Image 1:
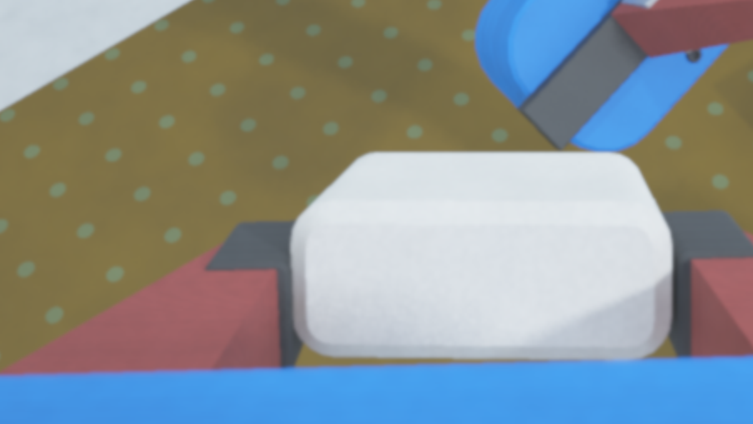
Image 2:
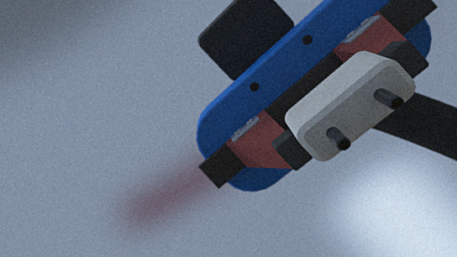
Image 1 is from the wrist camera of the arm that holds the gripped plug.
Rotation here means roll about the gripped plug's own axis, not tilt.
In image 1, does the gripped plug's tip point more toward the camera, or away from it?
Away
